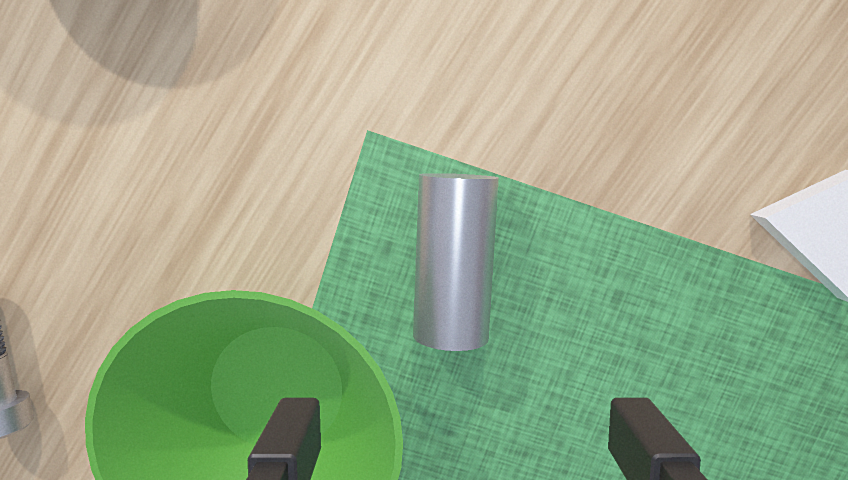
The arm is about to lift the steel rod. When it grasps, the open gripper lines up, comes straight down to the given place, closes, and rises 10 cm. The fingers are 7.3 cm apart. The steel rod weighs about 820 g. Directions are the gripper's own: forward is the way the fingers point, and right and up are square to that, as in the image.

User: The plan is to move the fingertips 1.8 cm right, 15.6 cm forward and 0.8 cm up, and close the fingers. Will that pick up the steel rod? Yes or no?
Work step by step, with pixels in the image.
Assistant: Open fingertips: (409, 262) and (547, 262)
Their height above the table: 1.3 cm
Way in: clear.
The fingers overlap it by 2.7 cm from their tips.
Width at the pads: 3.9 cm
Once gripped, the pads press on it head-on.
Weight: about 820 g
Center of mass: (454, 258), 0.4 cm horizontally from the middle of where it's gripped
The pads can hold that.
Answer: Yes
